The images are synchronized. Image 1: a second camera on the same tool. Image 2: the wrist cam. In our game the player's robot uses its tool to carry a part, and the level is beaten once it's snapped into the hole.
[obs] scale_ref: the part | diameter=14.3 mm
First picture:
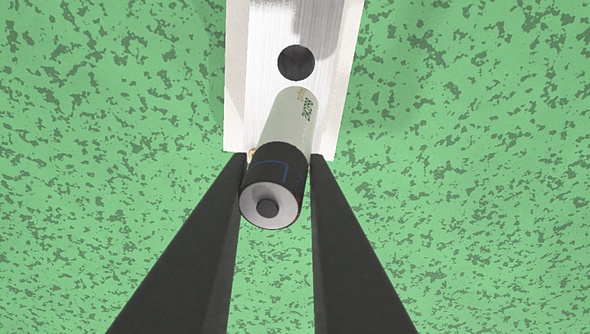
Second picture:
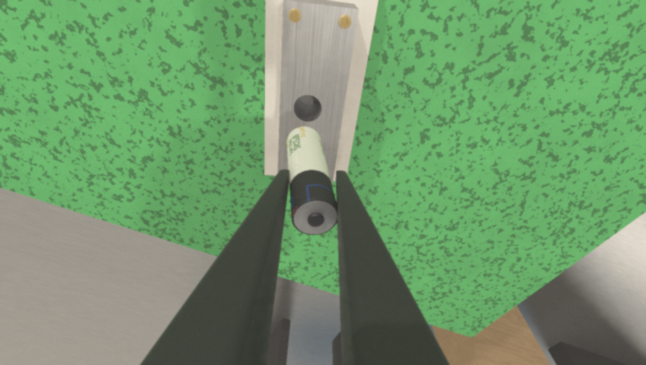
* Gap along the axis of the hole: 38.5 mm
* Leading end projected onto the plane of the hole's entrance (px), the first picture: (295, 63)
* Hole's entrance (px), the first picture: (296, 63)
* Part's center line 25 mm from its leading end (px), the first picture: (284, 147)
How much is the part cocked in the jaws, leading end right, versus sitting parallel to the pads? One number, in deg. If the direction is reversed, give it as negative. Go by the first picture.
7.2
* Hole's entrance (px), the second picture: (307, 108)
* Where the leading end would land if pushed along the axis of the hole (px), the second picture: (307, 108)
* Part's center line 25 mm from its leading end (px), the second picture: (308, 173)
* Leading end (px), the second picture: (303, 141)
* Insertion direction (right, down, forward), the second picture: [0.00, -0.56, 0.83]
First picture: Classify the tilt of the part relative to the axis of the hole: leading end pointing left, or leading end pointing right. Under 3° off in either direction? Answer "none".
Right
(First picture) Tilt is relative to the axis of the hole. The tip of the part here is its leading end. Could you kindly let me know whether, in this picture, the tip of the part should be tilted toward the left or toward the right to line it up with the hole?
The tip should be tilted toward the left.
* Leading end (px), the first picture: (296, 106)
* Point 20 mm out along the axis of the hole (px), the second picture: (305, 124)
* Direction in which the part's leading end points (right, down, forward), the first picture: [0.13, -0.55, 0.82]
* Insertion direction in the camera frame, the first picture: [0.00, -0.56, 0.83]
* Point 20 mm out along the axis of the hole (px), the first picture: (296, 83)
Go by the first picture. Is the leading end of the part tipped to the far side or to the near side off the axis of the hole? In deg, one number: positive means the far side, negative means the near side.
0.3
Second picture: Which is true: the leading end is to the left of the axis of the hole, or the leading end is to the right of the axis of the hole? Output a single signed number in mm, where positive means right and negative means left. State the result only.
0.0
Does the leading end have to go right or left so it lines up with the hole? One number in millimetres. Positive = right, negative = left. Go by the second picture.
0.0
